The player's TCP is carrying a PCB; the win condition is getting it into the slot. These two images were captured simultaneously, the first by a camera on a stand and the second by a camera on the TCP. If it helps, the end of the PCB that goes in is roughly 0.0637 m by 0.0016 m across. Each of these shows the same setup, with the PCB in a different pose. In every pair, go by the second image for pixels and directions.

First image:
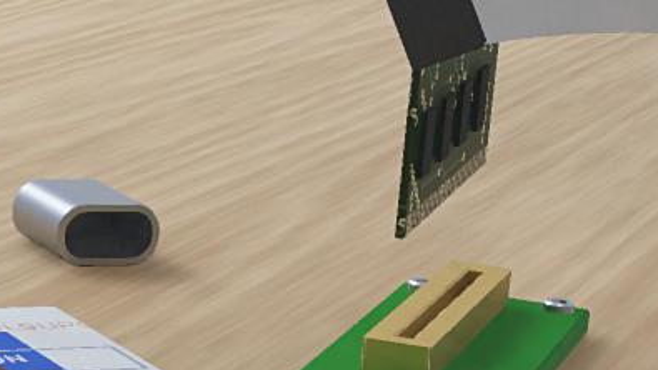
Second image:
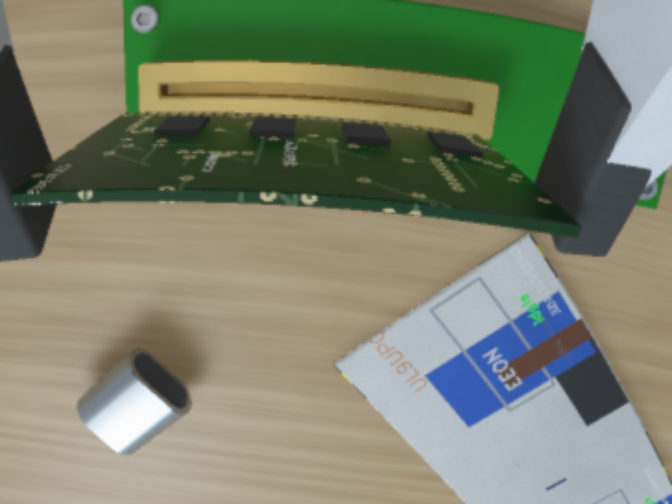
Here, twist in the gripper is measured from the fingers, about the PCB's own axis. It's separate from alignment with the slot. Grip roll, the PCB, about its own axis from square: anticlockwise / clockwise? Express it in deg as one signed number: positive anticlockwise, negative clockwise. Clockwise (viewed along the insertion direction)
-4

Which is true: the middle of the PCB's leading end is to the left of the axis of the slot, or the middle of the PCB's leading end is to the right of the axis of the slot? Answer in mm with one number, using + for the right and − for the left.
-1.6
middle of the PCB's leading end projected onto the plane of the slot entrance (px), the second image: [308, 104]

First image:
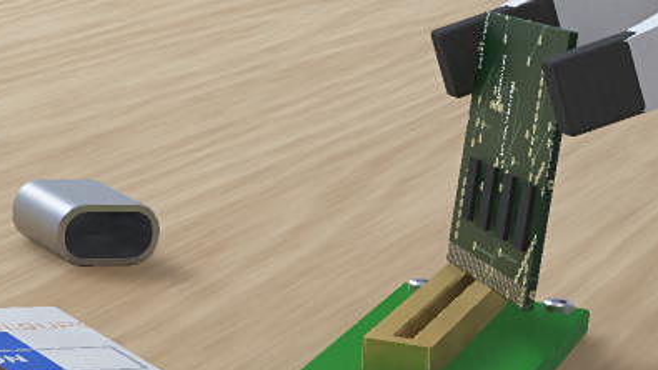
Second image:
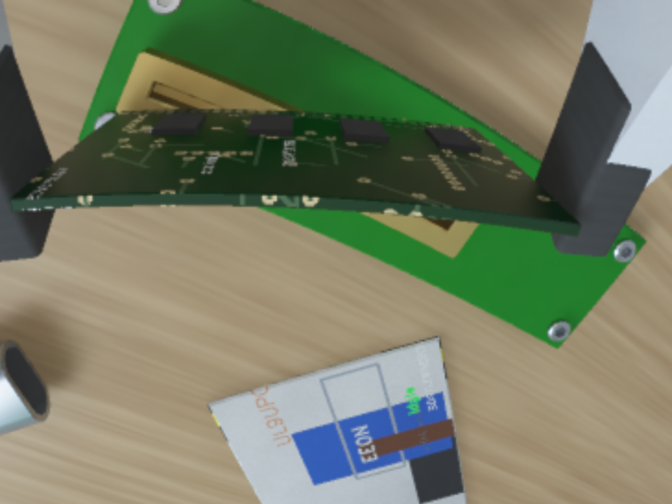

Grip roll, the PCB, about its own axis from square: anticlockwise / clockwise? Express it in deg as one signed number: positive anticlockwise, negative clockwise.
-3

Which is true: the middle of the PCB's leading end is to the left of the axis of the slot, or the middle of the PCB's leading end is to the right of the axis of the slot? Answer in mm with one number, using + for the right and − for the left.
-0.2
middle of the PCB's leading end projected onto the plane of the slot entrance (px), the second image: [297, 111]

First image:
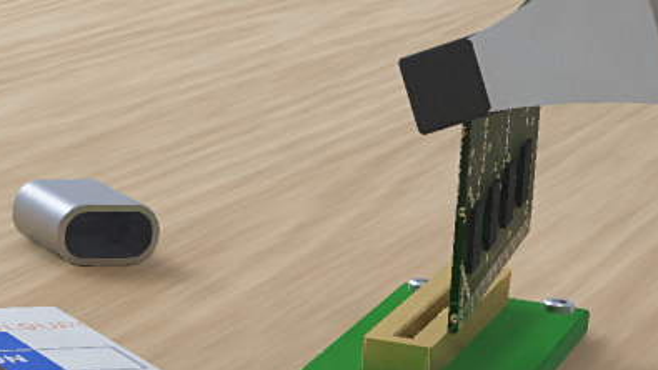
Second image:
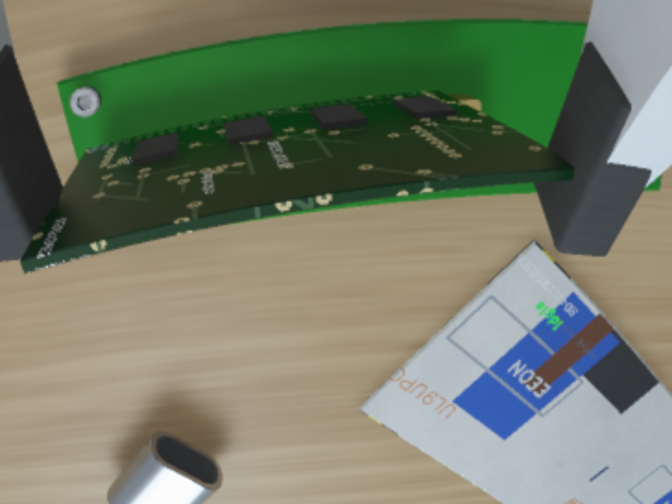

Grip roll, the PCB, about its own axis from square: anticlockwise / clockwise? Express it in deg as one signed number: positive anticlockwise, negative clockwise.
7

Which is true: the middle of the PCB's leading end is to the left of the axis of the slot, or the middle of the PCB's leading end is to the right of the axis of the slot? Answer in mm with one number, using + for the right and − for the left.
-3.9
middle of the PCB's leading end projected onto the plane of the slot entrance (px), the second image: [265, 109]

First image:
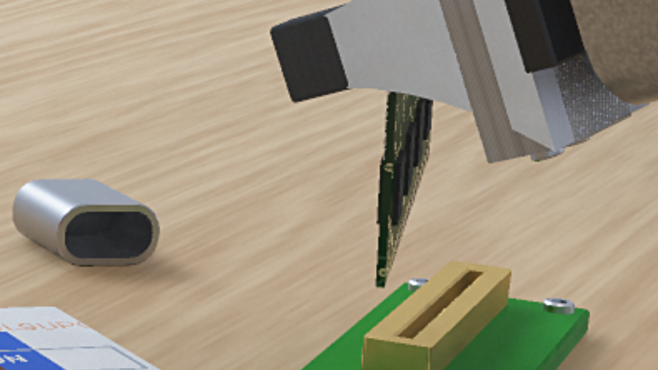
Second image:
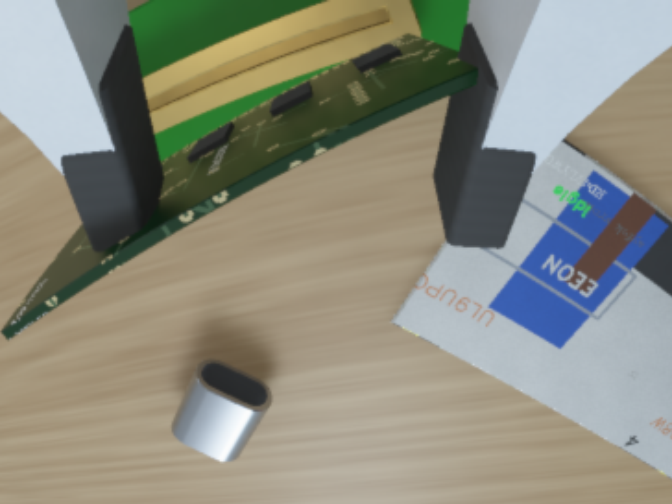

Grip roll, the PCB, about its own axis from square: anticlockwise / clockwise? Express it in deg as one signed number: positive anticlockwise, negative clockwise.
28

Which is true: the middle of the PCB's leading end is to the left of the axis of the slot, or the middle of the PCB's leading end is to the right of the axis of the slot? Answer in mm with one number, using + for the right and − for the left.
7.3
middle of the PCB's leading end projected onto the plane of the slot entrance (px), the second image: [267, 96]

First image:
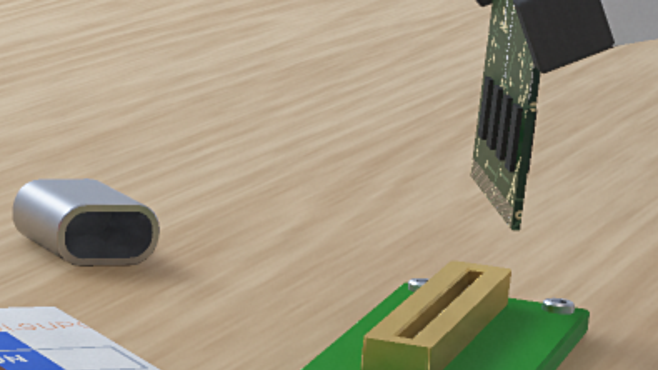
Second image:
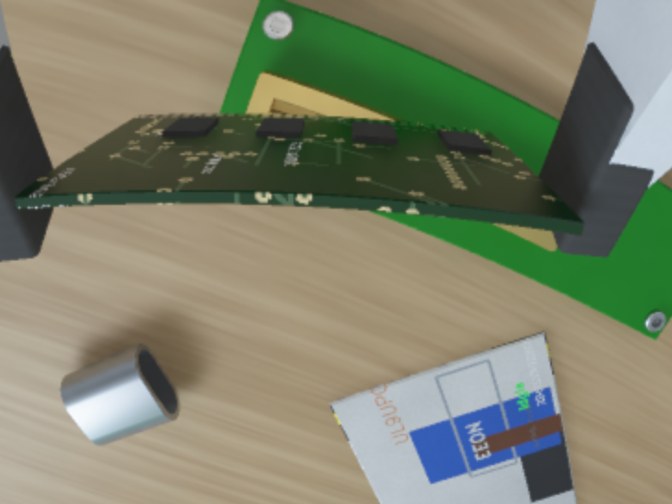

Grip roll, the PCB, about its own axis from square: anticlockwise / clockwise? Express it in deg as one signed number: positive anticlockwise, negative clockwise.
-2

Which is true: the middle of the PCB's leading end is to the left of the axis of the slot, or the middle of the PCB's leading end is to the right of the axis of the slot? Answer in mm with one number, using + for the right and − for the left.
-22.3
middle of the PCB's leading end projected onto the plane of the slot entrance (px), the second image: [313, 106]

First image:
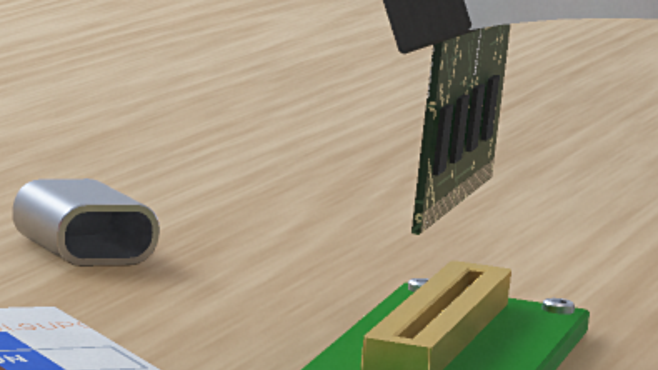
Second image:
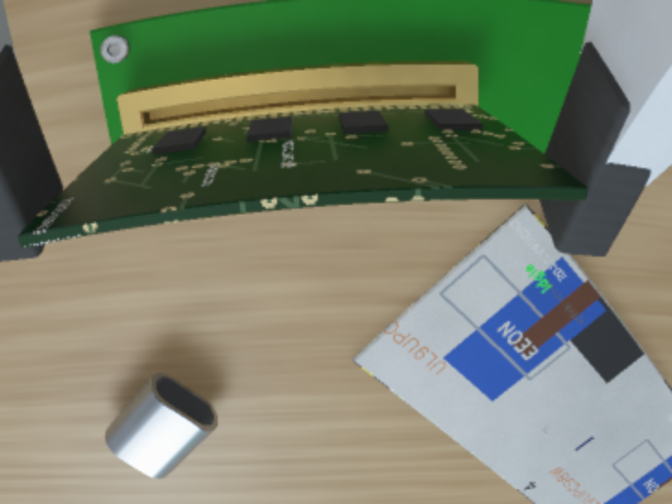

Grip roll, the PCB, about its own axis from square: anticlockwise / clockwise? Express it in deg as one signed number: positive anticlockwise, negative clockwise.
5

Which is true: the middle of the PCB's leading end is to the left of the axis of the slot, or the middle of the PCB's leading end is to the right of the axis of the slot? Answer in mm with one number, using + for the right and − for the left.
-0.1
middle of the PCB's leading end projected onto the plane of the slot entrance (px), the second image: [298, 99]
